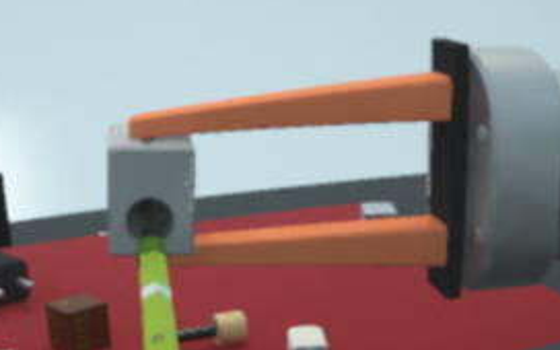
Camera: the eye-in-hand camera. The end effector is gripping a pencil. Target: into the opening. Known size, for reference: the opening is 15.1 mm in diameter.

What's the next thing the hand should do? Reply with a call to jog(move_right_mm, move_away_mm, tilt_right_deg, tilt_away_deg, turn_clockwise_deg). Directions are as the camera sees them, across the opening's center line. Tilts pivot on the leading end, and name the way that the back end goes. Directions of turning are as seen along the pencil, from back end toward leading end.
jog(0.2, -4.8, 0, 1, 0)
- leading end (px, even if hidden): (150, 248)
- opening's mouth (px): (149, 221)
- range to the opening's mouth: 28.2 cm
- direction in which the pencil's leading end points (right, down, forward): [-0.03, -0.41, 0.91]
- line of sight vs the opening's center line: 17 degrees
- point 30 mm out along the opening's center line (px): (152, 252)
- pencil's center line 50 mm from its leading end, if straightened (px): (155, 311)
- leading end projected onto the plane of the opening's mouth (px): (150, 236)
